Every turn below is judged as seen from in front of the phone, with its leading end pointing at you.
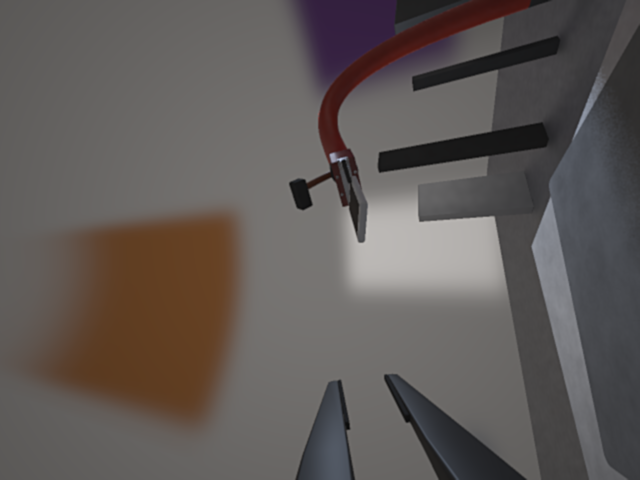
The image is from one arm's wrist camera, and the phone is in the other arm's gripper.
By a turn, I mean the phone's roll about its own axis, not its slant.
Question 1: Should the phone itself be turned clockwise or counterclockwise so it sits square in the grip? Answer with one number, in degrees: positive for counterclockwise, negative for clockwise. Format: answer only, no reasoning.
15
